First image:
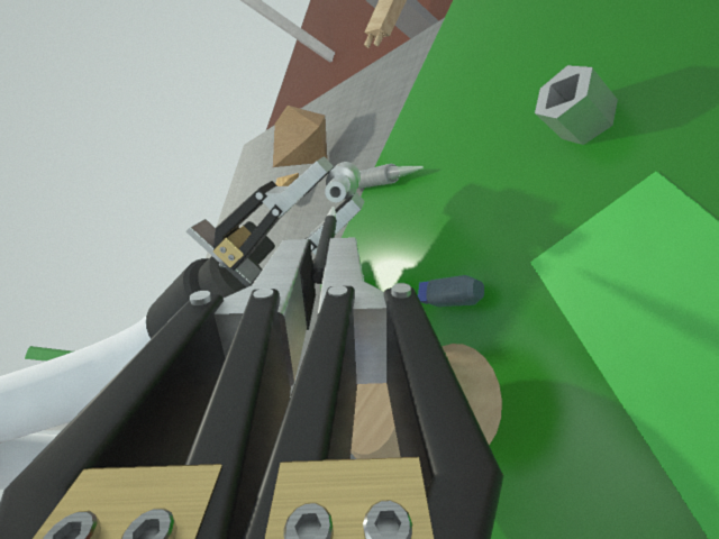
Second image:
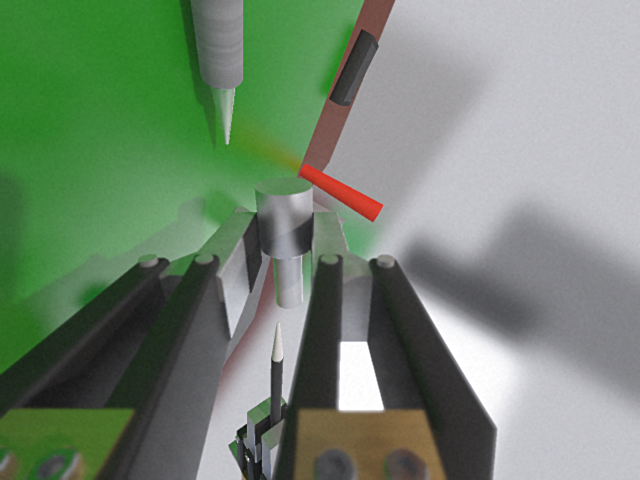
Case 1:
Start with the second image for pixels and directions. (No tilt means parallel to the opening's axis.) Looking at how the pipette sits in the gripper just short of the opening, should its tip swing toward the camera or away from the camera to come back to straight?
Its tip should swing 4° away from the camera.
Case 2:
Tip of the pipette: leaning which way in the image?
Right
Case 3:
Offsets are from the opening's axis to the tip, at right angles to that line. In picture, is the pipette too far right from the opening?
No
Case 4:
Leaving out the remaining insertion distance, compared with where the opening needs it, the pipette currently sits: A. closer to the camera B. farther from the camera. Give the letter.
A
